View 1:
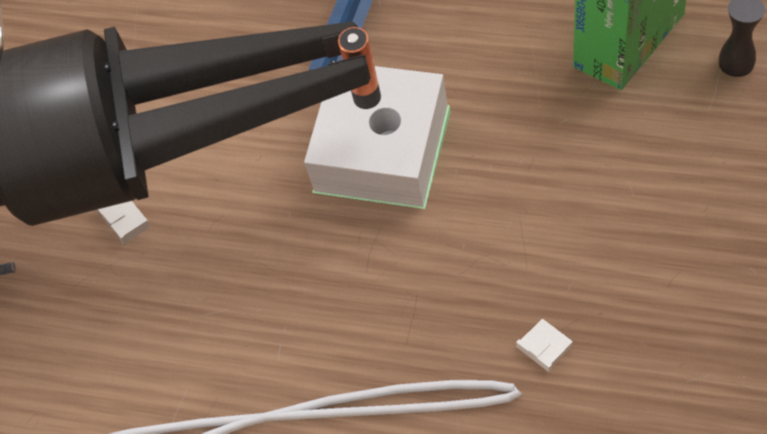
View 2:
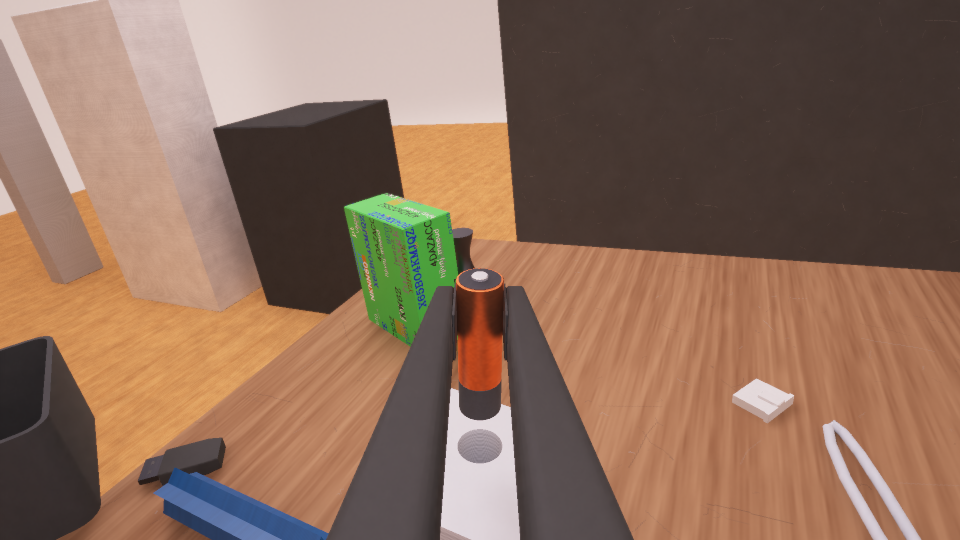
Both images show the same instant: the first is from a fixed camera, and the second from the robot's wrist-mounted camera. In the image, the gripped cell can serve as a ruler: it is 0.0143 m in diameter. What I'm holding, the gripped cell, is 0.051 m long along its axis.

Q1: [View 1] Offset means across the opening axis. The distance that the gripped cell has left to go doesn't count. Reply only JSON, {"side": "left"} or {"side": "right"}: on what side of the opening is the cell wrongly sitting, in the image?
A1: {"side": "left"}
